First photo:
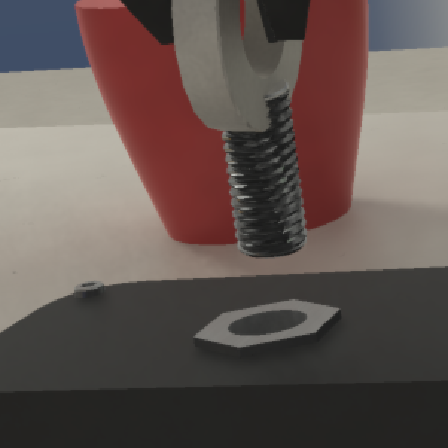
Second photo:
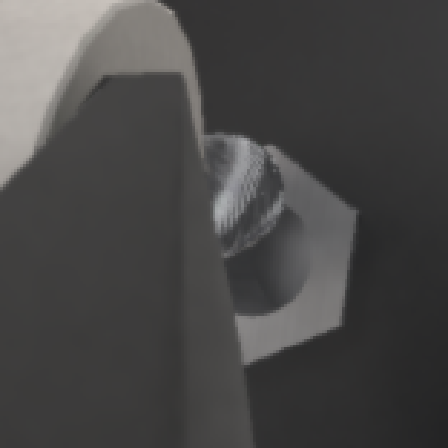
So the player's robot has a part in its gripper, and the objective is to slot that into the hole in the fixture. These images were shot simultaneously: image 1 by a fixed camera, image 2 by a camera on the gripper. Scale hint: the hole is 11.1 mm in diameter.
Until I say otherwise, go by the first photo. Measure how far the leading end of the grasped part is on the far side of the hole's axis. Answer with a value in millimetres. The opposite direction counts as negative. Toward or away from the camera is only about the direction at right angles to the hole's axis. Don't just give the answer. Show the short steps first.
The first photo: tip at (272, 244), hole at (267, 322)
The second photo: tip at (228, 190), hole at (252, 255)
Let g be the gap along the axis, d the offset away from the first photo's camera, and s the offset to the right in the first photo
s ≈ 2.5 mm
In the first photo it looks 10.6 mm out along the axis: 0.96 g + 0.28 d = 10.6
In the second photo it looks -5.3 mm across the axis (down is positive): -0.94 d - 0.33 s = -5.3
Solving: g = 9.7 mm, d = 4.8 mm
Final answer: 4.8

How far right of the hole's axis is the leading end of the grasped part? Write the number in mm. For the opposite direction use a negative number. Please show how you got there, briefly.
Tip at (272, 244), hole at (267, 322)
Gap along the axis ≈ 9.6 mm
Pushed straight in, it lands at (283, 310)
Its miss has a component of 18.1 px right
Scale that way ≈ 7.19 px/mm
Offset = 18.1 / 7.19 = 2.5 mm
Final answer: 2.5

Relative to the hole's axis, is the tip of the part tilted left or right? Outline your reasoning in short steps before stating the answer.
Tip at (272, 244)
30 mm back along its center line: (245, 35)
If it were straight, that would be at (236, 28)
The difference has a component of 7.0 px right
At about 7.61 px/mm, that's 7.0 / 7.61 = 0.9 mm
Its back end leans asin(0.9 / 30) = 2° that way, so its tip points left
Final answer: Left

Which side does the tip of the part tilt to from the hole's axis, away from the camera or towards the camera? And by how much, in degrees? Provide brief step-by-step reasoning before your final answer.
If it were straight, the part would be seen about 76° from end-on
It's seen about 66° from end-on
Its back end leans 76 - 66 = 10° towards the camera, so its tip points away from the camera
Final answer: Away, 10 deg

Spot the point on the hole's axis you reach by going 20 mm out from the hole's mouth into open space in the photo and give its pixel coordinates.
(243, 181)

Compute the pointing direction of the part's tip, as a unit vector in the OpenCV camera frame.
[0.07, 0.87, 0.48]

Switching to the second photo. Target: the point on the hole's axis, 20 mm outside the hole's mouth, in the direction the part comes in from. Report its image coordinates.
(163, 250)

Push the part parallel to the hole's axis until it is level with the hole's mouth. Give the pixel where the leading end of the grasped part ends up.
(265, 198)
